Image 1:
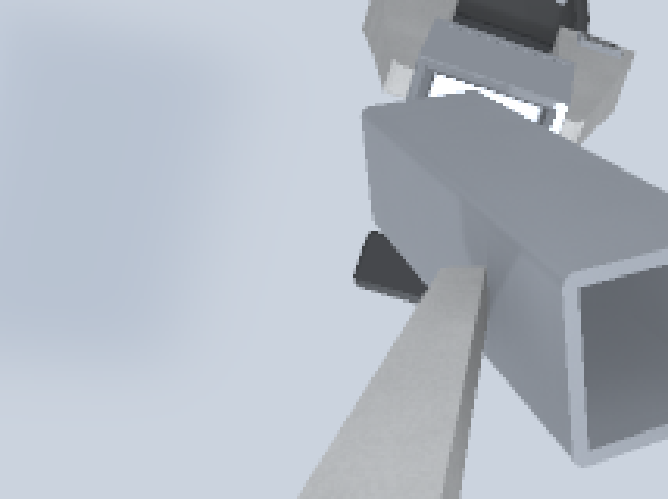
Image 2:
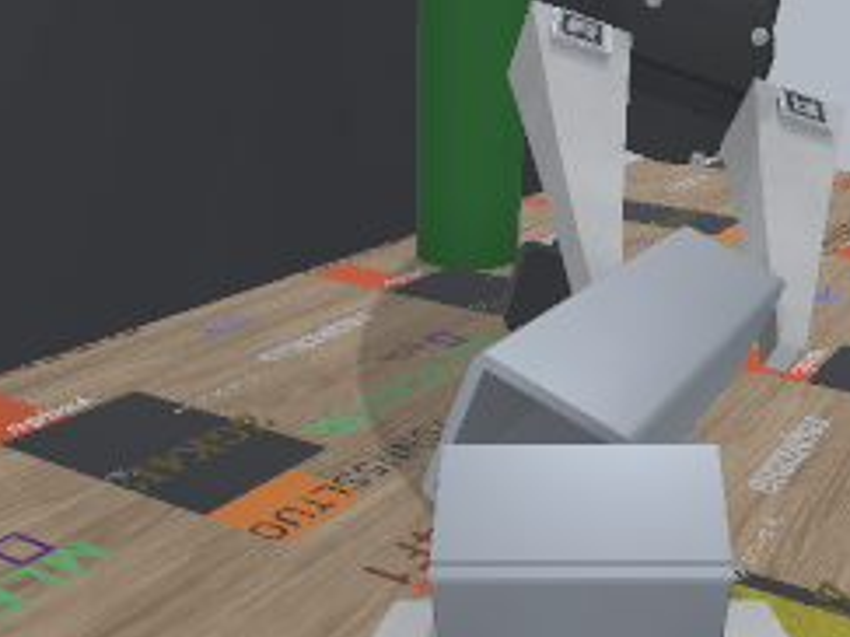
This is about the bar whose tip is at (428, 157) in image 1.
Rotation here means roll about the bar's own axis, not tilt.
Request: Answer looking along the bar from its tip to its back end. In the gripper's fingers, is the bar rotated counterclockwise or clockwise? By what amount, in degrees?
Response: 4° clockwise
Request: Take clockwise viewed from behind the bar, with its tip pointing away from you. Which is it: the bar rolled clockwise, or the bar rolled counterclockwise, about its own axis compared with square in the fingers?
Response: Counterclockwise
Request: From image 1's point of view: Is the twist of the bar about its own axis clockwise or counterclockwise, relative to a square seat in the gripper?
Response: Counterclockwise
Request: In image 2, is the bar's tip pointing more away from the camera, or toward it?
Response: Toward
